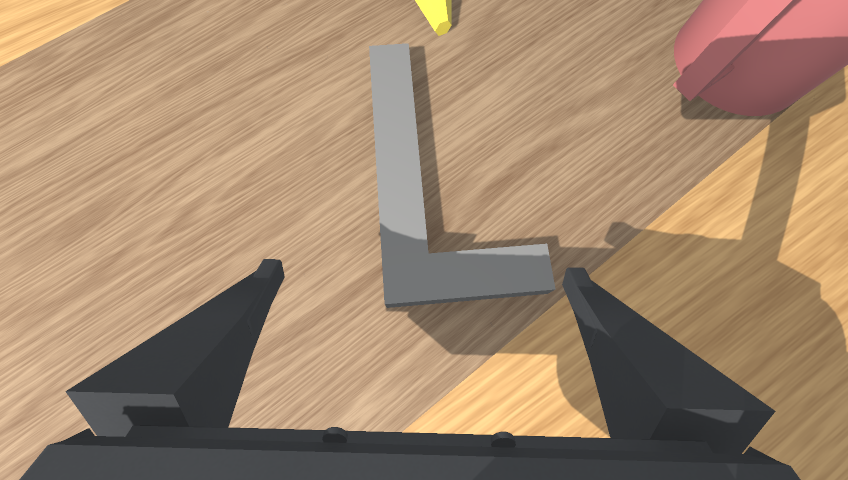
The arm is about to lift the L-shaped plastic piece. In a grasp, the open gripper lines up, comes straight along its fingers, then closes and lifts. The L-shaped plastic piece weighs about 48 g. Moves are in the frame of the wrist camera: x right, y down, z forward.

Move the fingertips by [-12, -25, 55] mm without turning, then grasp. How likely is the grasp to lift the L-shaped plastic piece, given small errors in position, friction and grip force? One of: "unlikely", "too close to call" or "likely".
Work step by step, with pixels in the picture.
Open fingertips: [297, 209] and [501, 214]
Their height above the table: 7 mm
Way in: clear.
The fingers overlap it by 11 mm from their tips.
Width at the pads: 22 mm
Once gripped, the pads press on it about 5° from head-on.
Weight: about 48 g
Center of mass: [422, 194]
The pads can hold that.
Answer: likely
